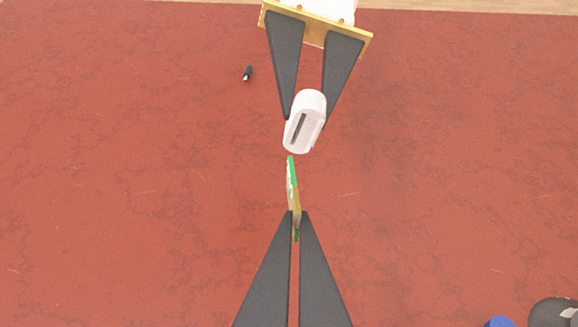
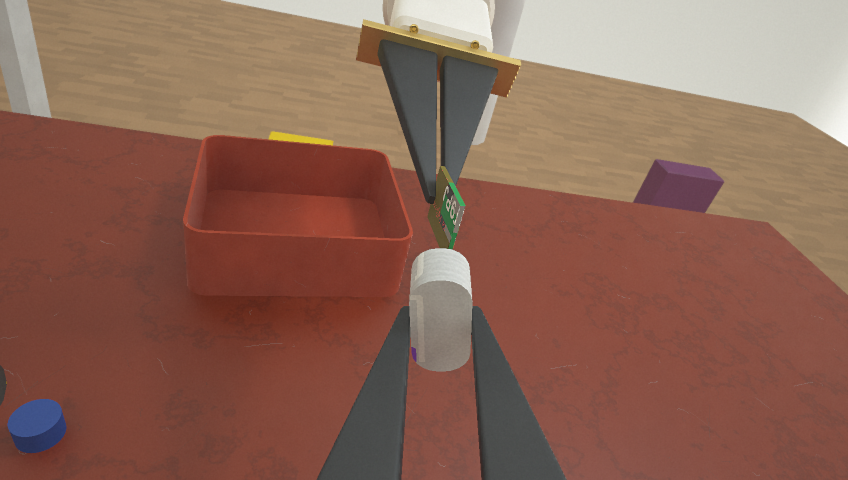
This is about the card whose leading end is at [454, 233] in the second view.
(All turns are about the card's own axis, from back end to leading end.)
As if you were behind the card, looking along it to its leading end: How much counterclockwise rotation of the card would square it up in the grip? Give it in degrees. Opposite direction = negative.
+2

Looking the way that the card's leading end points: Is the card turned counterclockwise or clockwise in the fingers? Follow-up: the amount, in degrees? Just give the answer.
Clockwise, 2°
